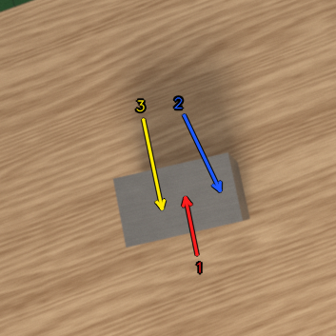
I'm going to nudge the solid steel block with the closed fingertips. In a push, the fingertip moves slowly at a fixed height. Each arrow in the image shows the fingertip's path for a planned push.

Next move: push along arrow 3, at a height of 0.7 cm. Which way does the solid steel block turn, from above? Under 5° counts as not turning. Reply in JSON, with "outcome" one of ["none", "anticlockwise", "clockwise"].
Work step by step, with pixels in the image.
The push goes from [143, 119] to [161, 208].
In the image, it goes mostly down.
The center of mass is at [187, 200]. Projected to the push's height, it's at [194, 201].
The push's line passes left of the center of mass.
Pushing down, left of the center of mass, turns it counterclockwise.
Answer: {"outcome": "anticlockwise"}
